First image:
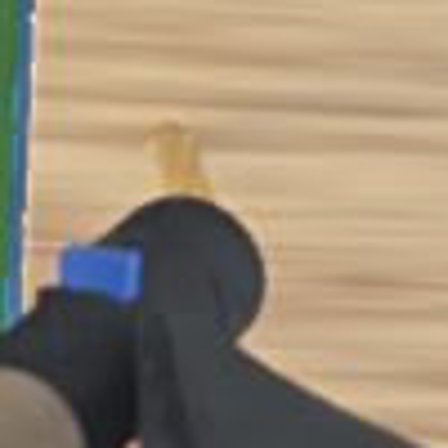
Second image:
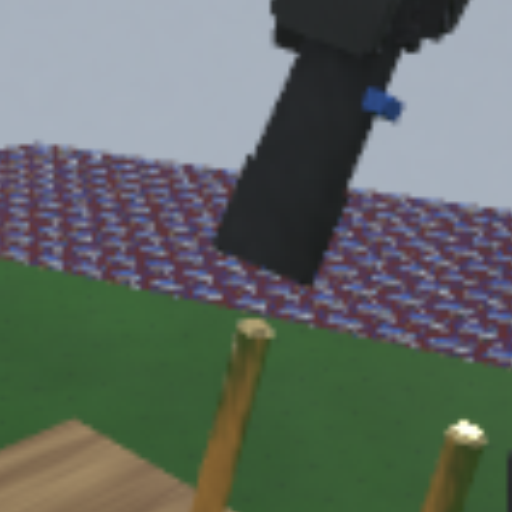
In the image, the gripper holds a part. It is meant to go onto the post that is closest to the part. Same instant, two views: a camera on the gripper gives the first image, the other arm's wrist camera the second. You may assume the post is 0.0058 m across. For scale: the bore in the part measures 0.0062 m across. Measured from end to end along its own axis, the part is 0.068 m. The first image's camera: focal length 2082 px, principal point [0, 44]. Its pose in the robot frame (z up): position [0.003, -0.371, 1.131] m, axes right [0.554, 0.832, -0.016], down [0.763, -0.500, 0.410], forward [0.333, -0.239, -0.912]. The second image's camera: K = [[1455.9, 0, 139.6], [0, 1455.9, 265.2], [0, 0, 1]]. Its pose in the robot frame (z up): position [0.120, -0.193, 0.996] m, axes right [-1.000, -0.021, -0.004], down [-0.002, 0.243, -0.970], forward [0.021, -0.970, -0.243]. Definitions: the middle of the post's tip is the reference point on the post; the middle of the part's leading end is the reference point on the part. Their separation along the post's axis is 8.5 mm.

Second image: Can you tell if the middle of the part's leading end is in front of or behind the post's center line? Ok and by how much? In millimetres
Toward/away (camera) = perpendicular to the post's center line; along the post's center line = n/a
Behind, 3.2 mm
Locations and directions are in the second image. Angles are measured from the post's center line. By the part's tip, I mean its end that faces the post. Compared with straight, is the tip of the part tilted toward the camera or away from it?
The tip is tilted 19.2° toward the camera.
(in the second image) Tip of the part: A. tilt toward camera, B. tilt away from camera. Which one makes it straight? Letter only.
B
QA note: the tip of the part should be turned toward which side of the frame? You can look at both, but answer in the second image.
Right
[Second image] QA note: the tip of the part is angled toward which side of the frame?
Left
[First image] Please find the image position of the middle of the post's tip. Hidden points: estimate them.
[199, 228]
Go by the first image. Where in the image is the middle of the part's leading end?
[185, 274]
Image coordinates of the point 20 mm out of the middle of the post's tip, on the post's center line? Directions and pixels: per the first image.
[217, 278]
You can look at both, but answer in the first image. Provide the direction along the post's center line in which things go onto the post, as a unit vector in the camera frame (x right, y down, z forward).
[0.01, -0.16, 0.99]
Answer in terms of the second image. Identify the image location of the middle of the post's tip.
[256, 323]
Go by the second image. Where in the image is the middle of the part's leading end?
[261, 266]
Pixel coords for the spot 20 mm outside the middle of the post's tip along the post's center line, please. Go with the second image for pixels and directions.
[286, 209]
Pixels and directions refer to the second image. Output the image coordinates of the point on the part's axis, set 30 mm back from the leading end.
[333, 92]
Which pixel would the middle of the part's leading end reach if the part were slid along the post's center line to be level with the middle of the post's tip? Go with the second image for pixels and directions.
[248, 313]
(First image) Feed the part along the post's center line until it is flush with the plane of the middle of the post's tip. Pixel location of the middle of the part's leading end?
[179, 253]
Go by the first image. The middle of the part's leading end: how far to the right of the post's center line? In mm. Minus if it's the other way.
-3.0
